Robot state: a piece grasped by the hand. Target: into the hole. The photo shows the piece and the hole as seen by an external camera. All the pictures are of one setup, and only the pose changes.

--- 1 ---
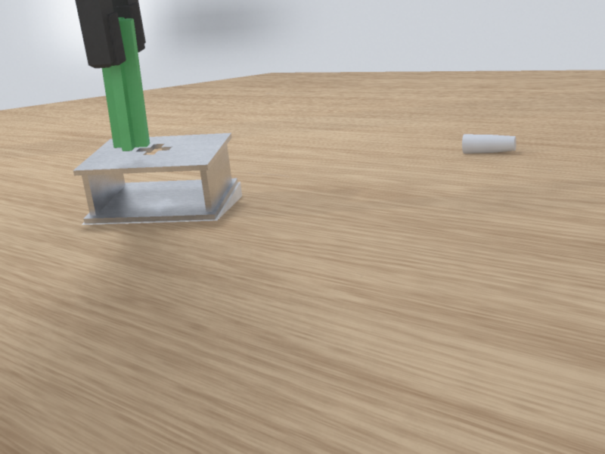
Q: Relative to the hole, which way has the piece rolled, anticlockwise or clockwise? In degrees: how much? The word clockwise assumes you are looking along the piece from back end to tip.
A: Anticlockwise, 4°
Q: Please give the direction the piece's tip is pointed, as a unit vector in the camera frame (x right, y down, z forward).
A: [0.06, 0.93, 0.37]

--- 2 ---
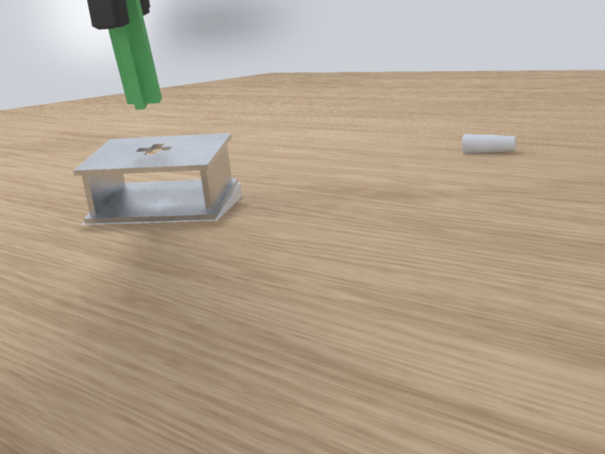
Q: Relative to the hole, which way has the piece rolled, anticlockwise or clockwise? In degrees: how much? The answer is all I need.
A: 0°
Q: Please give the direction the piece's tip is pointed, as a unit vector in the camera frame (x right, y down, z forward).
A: [0.11, 0.81, 0.58]

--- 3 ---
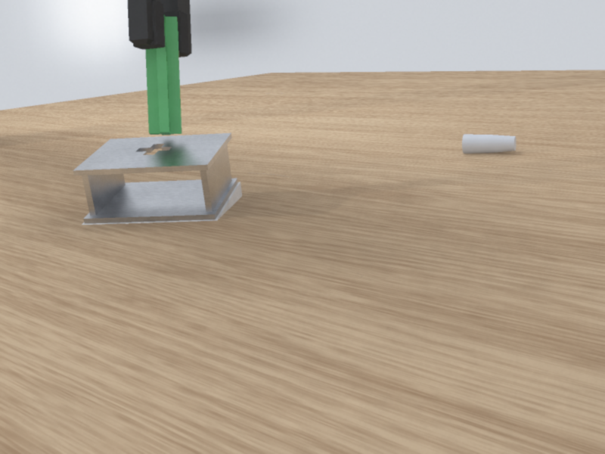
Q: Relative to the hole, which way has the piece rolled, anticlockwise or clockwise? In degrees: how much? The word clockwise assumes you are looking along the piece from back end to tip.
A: Anticlockwise, 16°
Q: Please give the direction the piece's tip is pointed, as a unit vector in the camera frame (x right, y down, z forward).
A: [0.03, 1.00, 0.04]

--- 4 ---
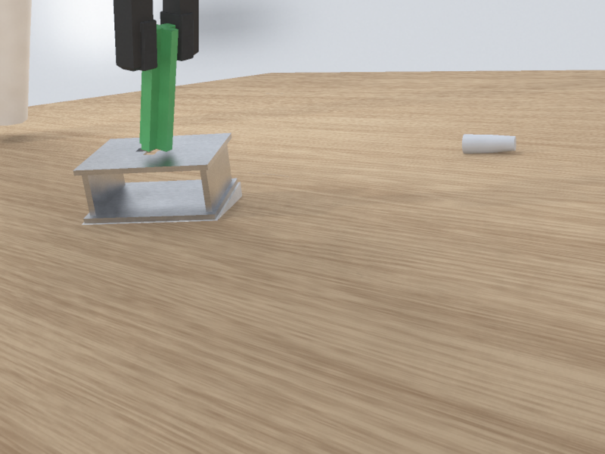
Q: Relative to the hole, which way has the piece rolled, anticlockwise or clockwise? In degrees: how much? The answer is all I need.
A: Clockwise, 21°
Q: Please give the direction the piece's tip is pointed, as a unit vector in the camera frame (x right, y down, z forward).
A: [-0.11, 0.90, 0.42]

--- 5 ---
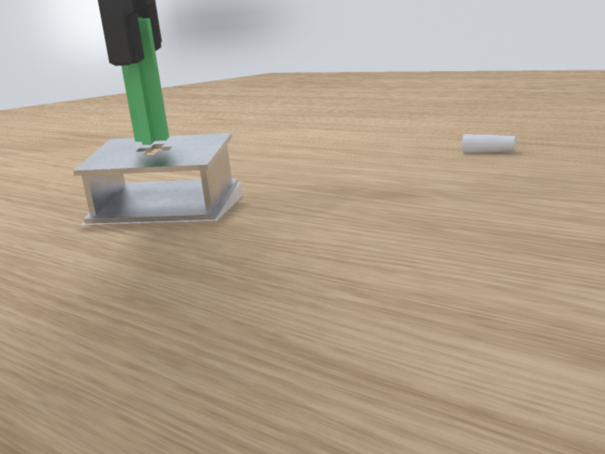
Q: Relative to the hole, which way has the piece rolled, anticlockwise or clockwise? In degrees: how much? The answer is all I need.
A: 0°
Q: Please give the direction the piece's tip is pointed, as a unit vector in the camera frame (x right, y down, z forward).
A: [0.09, 0.92, 0.39]

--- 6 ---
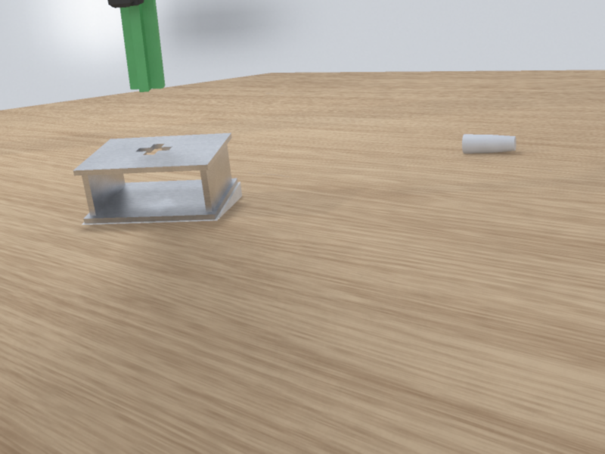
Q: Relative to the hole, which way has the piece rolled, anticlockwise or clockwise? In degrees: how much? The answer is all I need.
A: Anticlockwise, 6°
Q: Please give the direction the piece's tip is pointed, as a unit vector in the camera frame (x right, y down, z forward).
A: [0.04, 0.92, 0.40]

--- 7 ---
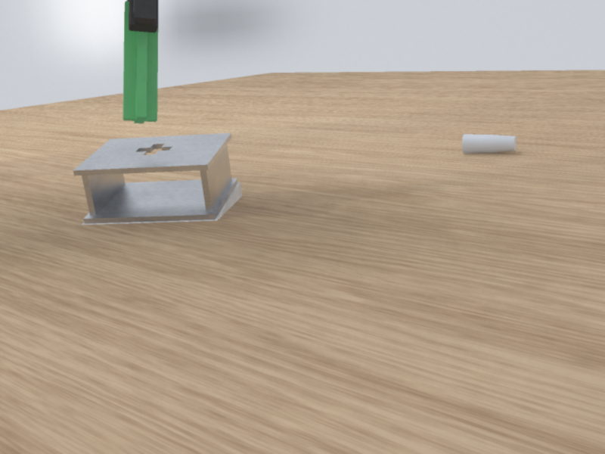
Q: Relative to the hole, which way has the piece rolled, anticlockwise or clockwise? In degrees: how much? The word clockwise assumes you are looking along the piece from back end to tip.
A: Anticlockwise, 25°
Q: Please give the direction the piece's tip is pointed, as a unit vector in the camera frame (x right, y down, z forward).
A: [0.00, 1.00, -0.07]

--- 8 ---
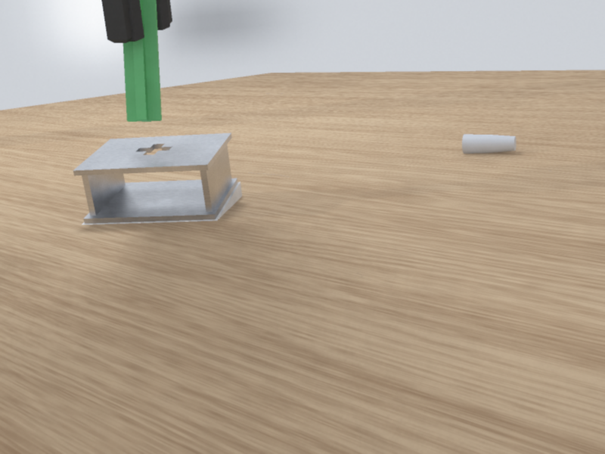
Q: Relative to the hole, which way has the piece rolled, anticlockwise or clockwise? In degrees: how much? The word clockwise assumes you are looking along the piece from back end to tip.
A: Anticlockwise, 11°
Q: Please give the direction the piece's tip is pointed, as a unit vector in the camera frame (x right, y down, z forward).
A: [0.03, 1.00, 0.09]
